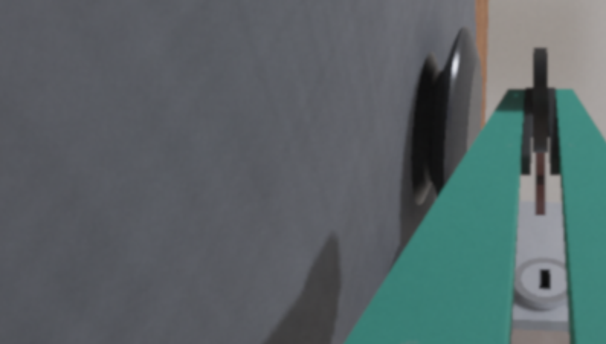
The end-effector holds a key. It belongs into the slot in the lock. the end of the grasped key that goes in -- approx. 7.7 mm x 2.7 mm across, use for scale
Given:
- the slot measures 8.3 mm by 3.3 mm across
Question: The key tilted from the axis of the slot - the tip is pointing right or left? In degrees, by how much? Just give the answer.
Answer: Right, 3°
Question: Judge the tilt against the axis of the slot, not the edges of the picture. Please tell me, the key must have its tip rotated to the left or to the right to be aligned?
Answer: To the left.
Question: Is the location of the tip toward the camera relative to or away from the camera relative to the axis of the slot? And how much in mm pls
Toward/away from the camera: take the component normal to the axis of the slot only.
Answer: Toward, 1.7 mm
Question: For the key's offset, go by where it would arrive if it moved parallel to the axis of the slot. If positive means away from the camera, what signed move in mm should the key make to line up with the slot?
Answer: +1.7 mm
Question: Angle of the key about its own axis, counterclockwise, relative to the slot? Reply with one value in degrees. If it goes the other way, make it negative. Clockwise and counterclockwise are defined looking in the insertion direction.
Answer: 0
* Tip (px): [540, 213]
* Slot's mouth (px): [545, 279]
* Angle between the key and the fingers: 90°
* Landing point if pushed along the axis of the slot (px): [536, 282]
